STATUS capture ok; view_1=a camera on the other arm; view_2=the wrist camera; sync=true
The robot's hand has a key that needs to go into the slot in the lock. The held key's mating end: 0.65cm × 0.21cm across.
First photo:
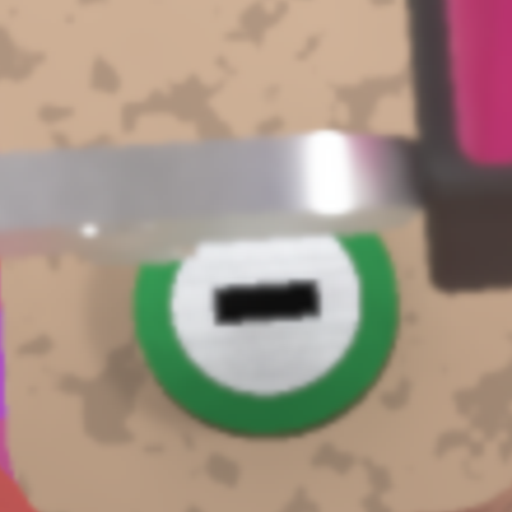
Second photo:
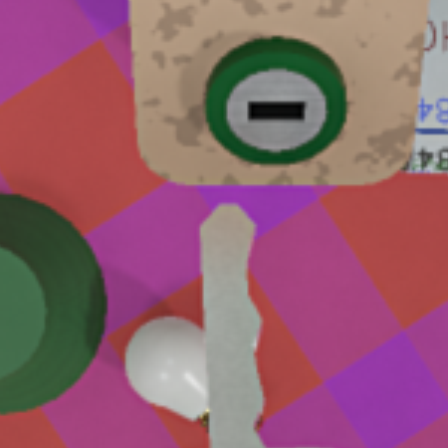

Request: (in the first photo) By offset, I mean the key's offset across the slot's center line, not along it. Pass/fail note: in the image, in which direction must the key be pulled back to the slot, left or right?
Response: Right
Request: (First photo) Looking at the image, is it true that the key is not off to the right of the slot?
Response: Yes
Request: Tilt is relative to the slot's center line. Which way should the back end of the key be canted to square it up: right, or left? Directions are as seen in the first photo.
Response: It should be canted left.
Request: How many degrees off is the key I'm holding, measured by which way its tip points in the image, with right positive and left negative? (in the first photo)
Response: -4°
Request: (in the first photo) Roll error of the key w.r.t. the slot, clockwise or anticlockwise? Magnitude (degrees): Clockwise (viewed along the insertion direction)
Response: 0°
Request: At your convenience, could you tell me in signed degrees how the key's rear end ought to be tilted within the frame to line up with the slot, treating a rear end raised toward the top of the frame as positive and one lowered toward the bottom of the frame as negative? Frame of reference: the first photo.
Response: +10°
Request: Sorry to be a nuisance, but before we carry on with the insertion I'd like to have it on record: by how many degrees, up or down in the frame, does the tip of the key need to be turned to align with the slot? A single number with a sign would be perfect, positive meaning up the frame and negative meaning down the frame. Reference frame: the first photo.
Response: -10°
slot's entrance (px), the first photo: (266, 302)
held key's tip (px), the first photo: (150, 246)
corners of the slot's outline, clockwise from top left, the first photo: (211, 286), (319, 278), (321, 318), (213, 327)
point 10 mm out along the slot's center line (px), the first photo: (257, 271)
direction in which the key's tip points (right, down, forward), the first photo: [-0.20, 0.05, 0.98]
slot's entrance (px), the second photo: (276, 111)
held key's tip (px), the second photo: (228, 210)
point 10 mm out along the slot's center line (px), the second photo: (278, 161)
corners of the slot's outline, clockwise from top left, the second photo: (247, 101), (305, 101), (304, 120), (247, 120)
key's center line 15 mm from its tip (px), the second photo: (234, 321)
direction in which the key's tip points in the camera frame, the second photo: [-0.07, -0.78, 0.63]
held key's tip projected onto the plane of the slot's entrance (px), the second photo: (229, 110)
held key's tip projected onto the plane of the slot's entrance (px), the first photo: (178, 307)
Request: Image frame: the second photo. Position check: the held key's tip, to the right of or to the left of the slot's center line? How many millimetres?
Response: 5.9 mm left
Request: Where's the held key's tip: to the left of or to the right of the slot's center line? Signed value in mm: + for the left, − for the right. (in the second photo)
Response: 5.9
